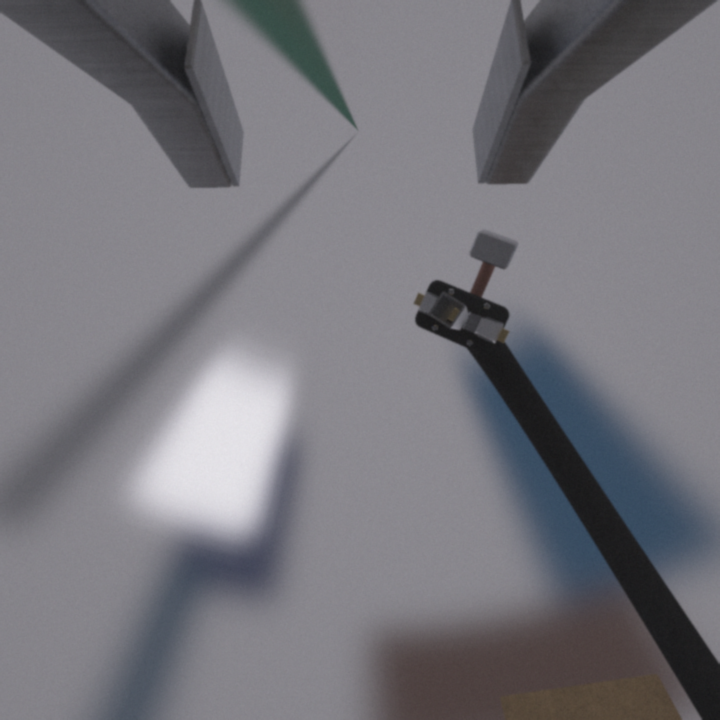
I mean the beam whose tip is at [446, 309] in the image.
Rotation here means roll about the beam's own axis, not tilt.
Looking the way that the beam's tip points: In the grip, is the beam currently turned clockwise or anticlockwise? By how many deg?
9 degrees anticlockwise
